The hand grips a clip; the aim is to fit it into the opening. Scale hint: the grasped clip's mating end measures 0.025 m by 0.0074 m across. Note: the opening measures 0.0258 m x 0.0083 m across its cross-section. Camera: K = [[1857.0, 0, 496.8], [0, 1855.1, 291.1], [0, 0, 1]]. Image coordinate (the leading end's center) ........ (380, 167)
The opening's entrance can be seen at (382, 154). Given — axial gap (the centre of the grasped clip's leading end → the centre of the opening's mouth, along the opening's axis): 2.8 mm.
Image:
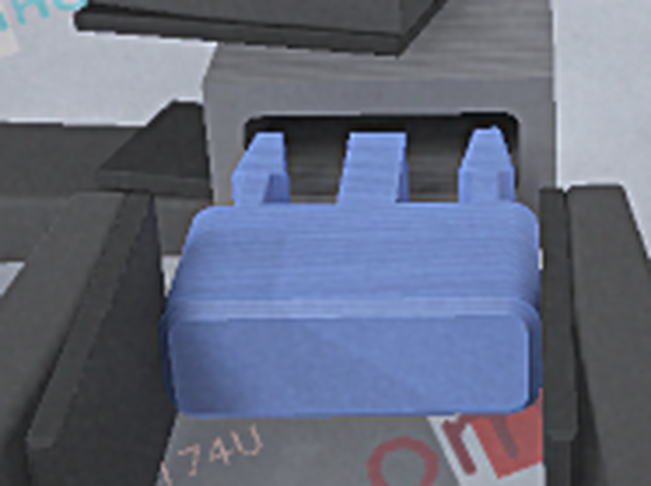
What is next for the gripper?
It's lined up and straight, so guide it straight in.
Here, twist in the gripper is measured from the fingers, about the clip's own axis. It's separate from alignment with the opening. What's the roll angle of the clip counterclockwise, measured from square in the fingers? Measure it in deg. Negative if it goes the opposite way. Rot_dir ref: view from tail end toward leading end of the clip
0
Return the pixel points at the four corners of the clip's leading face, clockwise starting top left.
(255, 132), (501, 128), (502, 201), (262, 205)
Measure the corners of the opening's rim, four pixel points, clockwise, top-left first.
(240, 116), (519, 111), (520, 192), (248, 196)
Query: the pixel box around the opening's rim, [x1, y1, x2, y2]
[240, 111, 520, 196]
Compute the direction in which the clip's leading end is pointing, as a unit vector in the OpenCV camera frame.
[0.01, -0.48, 0.88]
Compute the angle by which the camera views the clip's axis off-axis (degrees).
25°
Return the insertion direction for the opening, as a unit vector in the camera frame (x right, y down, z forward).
[0.01, -0.48, 0.88]
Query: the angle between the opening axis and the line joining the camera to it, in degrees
25°
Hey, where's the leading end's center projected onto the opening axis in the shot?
(380, 167)
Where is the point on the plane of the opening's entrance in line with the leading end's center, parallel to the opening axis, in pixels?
(382, 154)
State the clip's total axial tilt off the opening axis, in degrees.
0°
